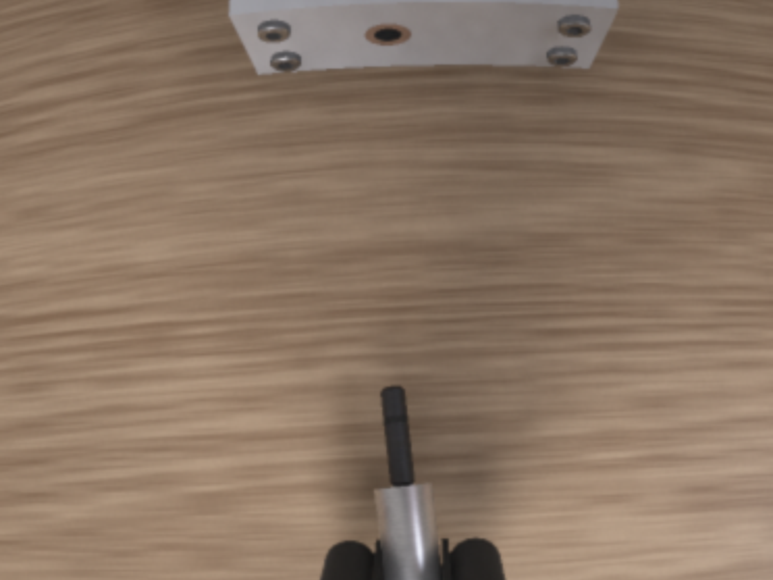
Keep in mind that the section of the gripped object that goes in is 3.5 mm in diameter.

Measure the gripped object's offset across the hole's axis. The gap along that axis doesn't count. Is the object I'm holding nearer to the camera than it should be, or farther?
It's farther than it should be.

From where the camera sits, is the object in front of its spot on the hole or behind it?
behind

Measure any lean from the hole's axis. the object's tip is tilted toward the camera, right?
no

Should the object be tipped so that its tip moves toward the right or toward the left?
Its tip should move toward the right.
